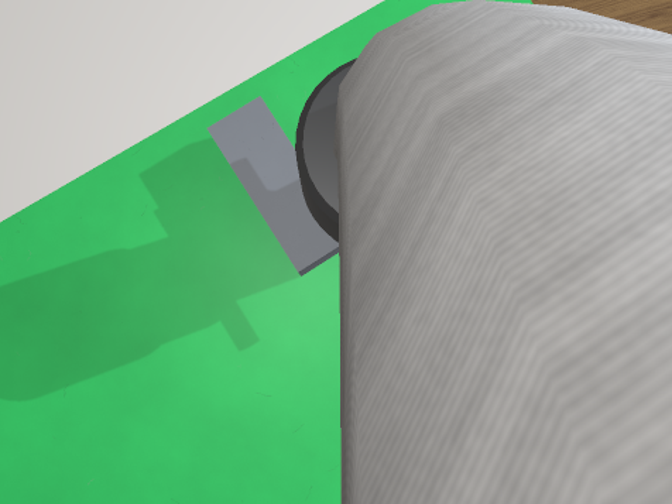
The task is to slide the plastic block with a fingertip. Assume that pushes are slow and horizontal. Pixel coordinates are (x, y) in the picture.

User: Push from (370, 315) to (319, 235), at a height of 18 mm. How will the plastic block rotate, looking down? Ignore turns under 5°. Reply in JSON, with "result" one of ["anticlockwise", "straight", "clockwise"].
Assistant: {"result": "straight"}
